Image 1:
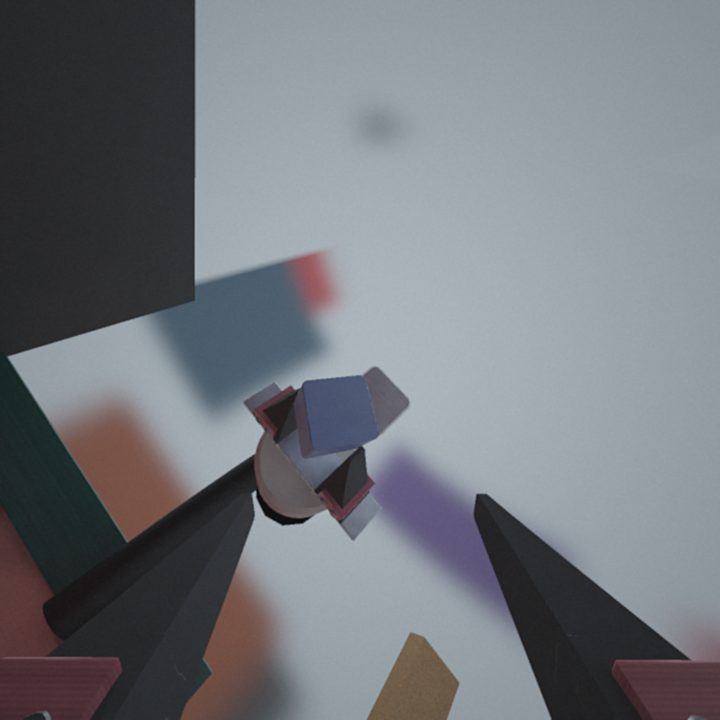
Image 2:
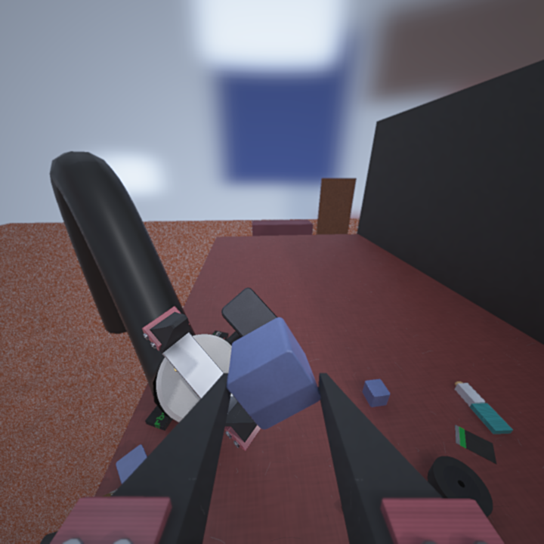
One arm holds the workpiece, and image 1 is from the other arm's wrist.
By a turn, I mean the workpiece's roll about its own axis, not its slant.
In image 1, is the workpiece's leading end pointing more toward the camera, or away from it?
toward
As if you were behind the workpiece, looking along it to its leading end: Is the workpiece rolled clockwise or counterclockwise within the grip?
counterclockwise
